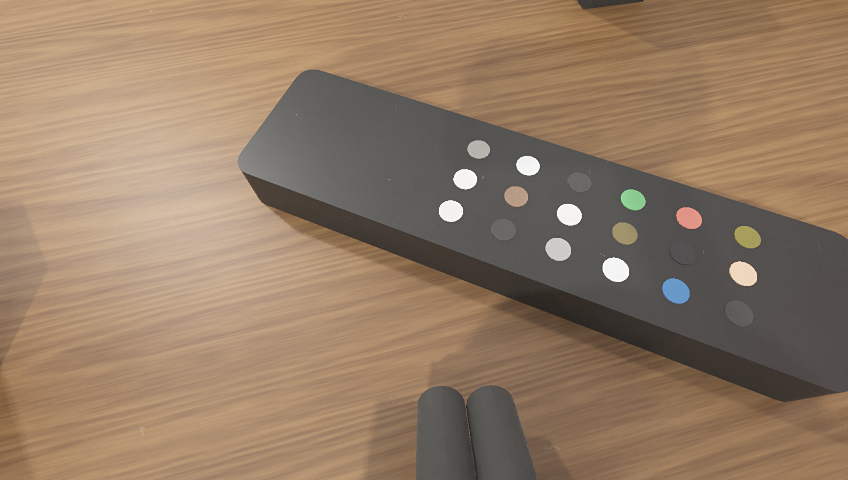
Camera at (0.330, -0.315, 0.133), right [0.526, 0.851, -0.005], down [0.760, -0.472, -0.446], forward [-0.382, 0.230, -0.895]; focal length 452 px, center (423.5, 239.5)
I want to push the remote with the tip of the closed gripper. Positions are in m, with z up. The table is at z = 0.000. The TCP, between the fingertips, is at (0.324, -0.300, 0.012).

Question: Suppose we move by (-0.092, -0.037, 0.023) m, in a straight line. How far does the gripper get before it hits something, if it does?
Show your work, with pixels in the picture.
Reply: Path of the gripper's tip: (465, 405) to (161, 160)
Height above the table: 0.012 m to 0.035 m
Nothing is in the way.
Answer: All the way

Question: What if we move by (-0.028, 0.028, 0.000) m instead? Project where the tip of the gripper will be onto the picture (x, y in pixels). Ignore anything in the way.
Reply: (490, 265)

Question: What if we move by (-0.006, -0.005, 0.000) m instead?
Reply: (434, 394)

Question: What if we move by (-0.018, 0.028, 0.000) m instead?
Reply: (511, 292)
